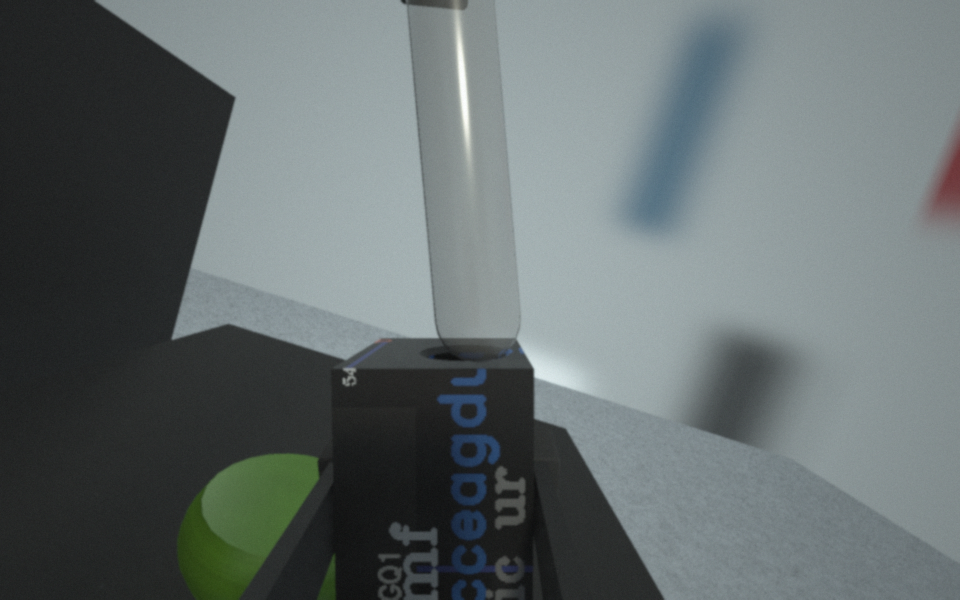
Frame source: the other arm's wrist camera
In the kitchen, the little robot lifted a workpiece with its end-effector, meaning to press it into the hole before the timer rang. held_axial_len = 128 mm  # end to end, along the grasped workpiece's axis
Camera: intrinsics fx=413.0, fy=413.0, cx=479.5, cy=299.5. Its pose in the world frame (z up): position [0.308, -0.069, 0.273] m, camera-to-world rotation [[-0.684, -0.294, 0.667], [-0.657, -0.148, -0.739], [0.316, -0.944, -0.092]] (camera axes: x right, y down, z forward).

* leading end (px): x=481, y=360
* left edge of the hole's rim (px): x=426, y=352
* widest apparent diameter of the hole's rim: 78 px
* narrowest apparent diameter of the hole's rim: 14 px
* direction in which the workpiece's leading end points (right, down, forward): [0.09, 1.00, 0.03]
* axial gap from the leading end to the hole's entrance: 3 mm
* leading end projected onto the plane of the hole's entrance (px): x=481, y=371
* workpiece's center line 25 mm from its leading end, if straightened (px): x=481, y=258
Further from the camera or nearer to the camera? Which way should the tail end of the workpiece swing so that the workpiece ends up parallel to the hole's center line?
nearer
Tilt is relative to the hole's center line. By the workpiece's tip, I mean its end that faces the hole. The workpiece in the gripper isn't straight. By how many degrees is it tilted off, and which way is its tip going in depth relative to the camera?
2°, tip toward the camera
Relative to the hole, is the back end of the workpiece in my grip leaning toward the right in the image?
No
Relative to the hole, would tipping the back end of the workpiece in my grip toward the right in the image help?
Yes
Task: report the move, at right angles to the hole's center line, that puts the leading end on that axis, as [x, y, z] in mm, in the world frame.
[21.4, -15.8, -2.7]
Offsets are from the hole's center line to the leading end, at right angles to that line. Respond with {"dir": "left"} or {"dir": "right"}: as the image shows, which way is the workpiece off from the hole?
{"dir": "right"}
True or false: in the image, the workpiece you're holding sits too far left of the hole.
False
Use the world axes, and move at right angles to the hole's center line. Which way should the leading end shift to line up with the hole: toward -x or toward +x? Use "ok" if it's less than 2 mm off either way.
+x
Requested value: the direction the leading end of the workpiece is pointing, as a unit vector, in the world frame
[-0.33, -0.22, -0.92]
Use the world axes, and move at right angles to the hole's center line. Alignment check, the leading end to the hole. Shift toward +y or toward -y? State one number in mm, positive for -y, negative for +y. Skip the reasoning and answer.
16
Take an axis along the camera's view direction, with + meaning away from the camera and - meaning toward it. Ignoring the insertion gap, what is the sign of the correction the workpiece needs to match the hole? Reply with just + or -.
+
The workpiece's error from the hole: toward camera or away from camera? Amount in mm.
Toward camera, 26 mm.
